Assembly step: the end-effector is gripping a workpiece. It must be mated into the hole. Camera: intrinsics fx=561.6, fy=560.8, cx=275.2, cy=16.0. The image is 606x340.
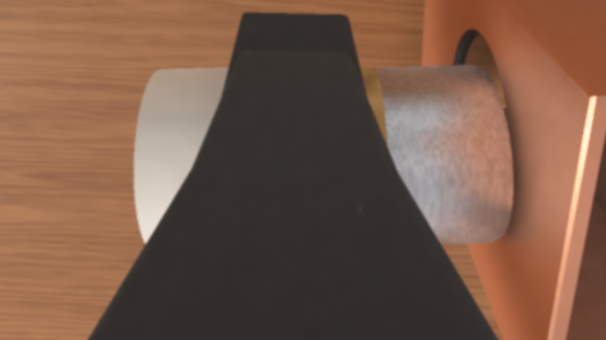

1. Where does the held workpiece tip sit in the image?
(484, 150)
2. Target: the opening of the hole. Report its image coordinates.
(475, 120)
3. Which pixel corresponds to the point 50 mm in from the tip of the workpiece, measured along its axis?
(213, 156)
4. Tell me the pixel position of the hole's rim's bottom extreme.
(483, 211)
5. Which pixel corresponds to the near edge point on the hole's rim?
(504, 117)
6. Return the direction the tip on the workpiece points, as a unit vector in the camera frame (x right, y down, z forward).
[1.00, -0.04, -0.07]
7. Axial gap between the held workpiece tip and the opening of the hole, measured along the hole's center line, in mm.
0.9 mm
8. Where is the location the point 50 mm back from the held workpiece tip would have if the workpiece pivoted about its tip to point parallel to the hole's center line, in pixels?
(212, 155)
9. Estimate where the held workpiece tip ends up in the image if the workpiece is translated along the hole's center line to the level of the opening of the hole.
(489, 150)
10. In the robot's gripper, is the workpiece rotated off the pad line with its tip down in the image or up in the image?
up
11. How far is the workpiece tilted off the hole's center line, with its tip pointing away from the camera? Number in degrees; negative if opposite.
-1
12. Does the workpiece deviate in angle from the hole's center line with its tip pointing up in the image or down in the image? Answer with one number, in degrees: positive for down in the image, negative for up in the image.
0
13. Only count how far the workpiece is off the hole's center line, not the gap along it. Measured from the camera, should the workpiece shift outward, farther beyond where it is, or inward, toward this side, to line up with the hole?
Outward
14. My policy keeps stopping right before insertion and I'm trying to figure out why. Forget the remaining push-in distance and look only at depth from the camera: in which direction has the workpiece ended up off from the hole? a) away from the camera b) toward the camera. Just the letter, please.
b
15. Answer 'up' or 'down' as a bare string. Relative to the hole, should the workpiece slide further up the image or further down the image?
up
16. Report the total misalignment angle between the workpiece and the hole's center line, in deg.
1°
